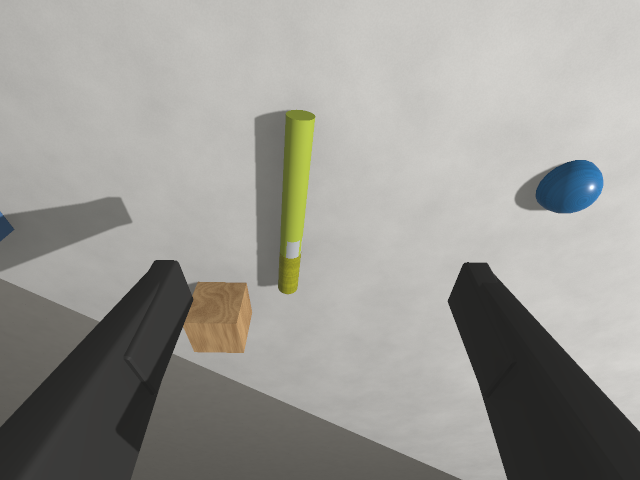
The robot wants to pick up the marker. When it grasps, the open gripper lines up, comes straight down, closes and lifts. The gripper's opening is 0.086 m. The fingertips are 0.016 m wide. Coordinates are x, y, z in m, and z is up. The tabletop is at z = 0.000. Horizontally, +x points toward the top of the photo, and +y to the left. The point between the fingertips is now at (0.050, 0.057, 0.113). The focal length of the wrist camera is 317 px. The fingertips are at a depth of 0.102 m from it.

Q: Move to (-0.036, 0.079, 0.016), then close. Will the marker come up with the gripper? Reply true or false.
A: false

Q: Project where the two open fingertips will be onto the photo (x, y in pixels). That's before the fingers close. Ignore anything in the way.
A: (232, 261) and (350, 261)

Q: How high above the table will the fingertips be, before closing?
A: 0.016 m

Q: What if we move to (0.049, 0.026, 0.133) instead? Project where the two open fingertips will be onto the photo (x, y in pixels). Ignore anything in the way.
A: (275, 338) and (586, 340)

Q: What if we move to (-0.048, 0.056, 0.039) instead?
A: (261, 296) and (384, 296)
